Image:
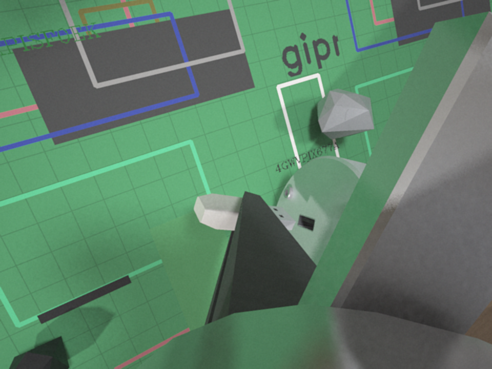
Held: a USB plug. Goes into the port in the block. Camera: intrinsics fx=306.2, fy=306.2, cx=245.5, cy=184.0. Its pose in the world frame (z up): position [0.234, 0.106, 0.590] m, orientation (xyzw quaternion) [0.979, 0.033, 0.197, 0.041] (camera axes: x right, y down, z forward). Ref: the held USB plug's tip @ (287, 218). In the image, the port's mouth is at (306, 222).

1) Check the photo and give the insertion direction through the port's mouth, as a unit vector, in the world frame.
[0.99, -0.10, 0.00]
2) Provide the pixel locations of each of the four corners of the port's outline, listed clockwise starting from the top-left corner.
(299, 214), (315, 219), (313, 231), (297, 225)
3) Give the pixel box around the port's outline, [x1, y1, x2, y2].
[297, 214, 315, 231]
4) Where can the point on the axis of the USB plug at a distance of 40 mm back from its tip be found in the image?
(202, 209)
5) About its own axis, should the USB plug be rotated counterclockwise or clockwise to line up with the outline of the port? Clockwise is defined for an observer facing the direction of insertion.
counterclockwise
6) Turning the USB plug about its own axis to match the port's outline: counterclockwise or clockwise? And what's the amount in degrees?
counterclockwise, 21.1°
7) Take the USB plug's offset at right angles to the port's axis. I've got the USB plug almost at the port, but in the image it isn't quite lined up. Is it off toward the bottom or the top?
top
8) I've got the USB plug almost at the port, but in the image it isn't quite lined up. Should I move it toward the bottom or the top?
bottom
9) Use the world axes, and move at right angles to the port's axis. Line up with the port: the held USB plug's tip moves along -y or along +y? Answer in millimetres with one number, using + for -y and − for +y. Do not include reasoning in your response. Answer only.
1.2
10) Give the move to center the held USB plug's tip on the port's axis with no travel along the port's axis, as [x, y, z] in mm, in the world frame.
[-0.1, -1.2, -2.7]
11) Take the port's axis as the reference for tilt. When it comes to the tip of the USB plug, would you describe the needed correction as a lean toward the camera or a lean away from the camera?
Toward
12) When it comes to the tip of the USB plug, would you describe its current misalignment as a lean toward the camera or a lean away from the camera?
Away
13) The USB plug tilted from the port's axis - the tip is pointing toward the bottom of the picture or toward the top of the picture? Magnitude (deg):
up, 0.9°
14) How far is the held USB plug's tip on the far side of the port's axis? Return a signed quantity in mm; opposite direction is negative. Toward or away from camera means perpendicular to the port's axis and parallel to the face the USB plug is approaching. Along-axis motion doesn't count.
-2.8
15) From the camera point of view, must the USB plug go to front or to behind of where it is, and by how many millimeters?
To behind, 2.8 mm
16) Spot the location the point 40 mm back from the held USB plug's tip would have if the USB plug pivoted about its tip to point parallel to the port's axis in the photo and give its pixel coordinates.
(198, 207)
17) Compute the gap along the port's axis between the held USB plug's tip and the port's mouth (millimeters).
12.2 mm
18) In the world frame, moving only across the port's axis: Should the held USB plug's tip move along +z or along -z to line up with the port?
-z
